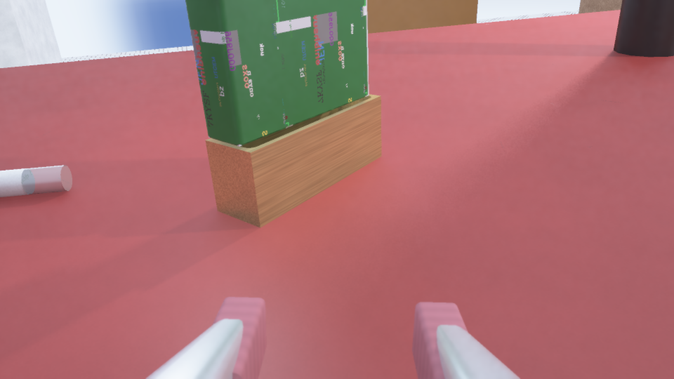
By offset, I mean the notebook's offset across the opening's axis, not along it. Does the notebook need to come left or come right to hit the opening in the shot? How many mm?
Right, 2.8 mm
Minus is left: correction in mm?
2.8 mm
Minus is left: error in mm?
-2.8 mm
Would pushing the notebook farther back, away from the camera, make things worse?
No
